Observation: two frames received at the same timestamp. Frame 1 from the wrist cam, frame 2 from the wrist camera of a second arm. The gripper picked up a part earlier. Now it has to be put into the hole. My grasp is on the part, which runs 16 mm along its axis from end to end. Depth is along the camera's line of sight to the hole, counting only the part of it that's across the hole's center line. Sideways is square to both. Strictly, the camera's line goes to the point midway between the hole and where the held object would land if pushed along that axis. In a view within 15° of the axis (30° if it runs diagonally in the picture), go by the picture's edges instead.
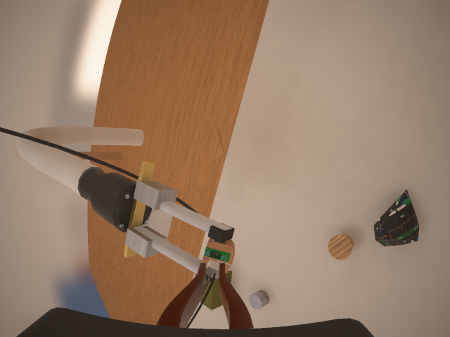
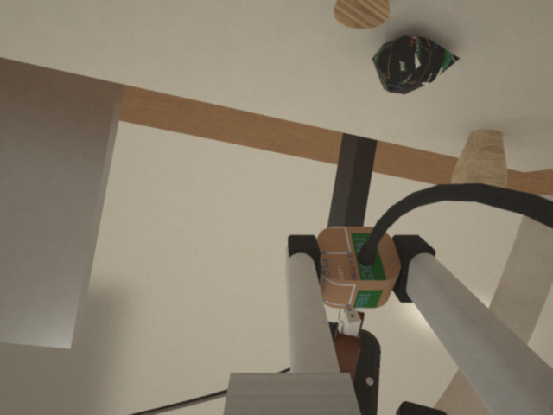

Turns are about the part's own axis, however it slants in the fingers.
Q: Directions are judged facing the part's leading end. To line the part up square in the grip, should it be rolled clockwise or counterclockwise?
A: clockwise
